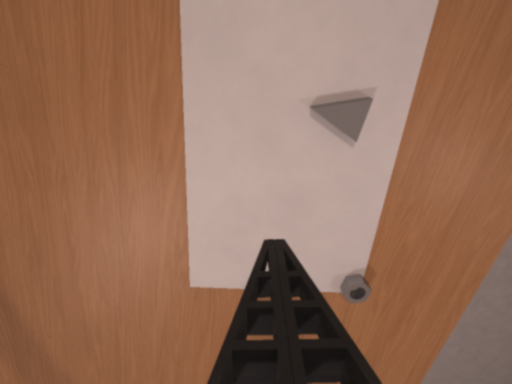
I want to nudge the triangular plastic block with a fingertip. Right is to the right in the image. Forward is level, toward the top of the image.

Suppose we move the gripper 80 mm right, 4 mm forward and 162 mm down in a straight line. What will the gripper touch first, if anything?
Nothing
